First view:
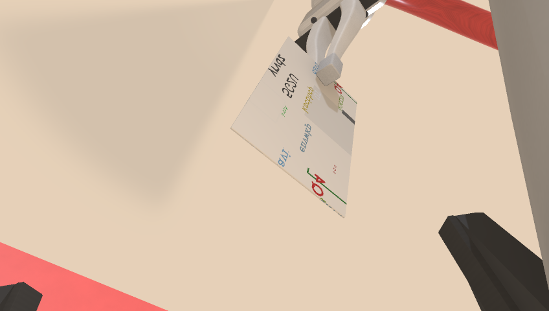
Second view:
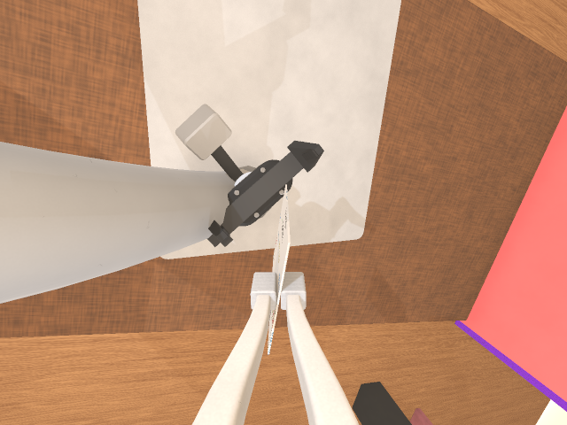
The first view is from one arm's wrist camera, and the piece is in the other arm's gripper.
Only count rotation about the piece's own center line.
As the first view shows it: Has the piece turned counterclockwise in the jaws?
yes
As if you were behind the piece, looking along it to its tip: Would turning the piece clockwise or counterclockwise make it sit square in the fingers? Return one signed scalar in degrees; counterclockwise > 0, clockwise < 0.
+9
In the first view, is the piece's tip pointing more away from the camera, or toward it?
toward
